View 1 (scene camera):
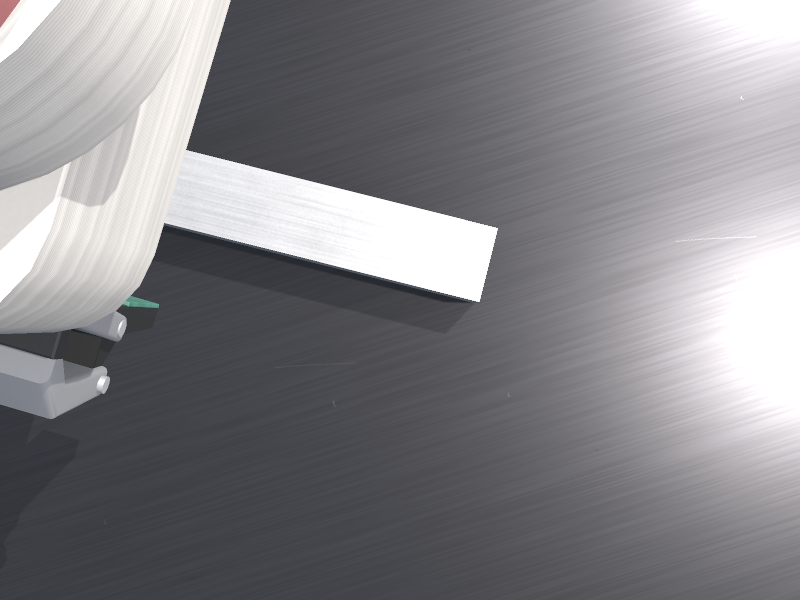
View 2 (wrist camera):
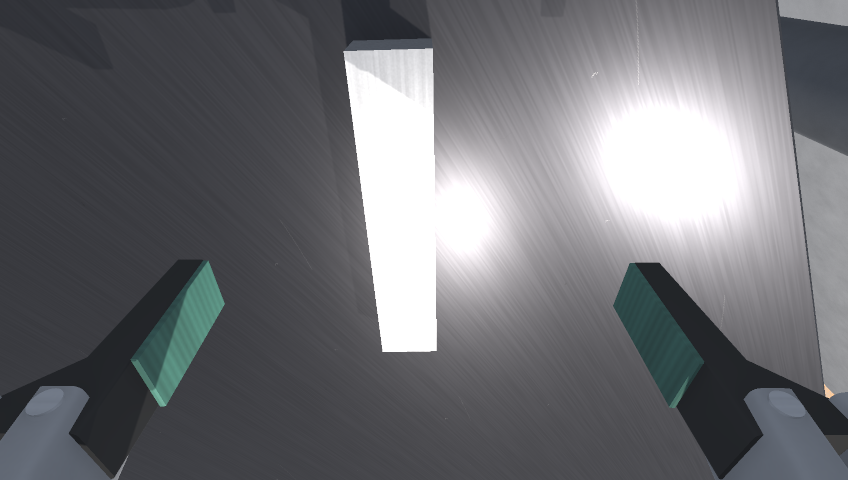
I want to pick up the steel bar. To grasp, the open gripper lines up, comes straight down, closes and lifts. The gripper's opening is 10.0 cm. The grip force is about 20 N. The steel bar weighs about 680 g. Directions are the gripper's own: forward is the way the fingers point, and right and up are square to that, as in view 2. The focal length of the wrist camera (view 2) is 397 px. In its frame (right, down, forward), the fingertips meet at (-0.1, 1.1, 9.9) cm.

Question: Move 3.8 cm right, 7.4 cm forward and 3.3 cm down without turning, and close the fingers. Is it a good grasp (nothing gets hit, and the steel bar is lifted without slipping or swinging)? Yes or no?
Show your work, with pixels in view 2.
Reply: Open fingertips: (393, 230) and (615, 232)
Their height above the table: 1.1 cm
Way in: a finger hits the steel bar at (392, 255).
Answer: No
